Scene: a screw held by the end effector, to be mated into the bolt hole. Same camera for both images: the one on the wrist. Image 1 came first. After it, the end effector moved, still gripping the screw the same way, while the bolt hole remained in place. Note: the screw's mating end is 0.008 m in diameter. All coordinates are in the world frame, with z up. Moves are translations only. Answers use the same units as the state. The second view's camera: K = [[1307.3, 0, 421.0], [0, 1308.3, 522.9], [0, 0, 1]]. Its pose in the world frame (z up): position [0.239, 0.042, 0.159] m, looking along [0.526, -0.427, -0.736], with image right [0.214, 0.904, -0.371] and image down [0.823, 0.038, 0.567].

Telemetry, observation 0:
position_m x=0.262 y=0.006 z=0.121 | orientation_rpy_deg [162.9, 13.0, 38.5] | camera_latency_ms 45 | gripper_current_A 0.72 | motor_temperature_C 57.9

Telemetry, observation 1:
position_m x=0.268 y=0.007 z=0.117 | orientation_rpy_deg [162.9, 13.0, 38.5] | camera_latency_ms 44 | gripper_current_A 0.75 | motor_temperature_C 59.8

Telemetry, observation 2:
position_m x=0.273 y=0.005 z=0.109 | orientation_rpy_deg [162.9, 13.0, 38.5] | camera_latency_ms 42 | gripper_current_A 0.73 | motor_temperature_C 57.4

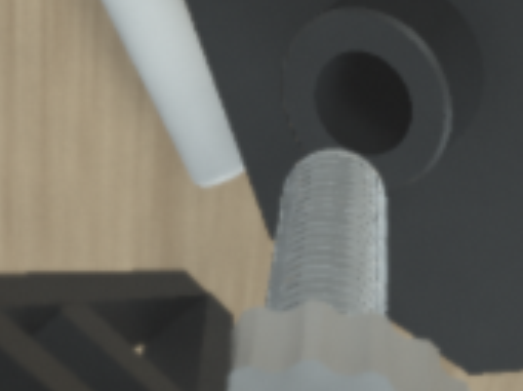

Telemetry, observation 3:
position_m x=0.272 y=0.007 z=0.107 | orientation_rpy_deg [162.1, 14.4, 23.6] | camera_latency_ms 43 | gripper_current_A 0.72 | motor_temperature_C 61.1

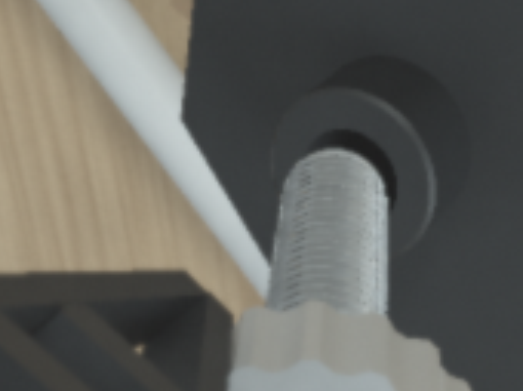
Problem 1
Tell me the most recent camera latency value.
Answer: 43 ms
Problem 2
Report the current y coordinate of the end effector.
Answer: 0.007
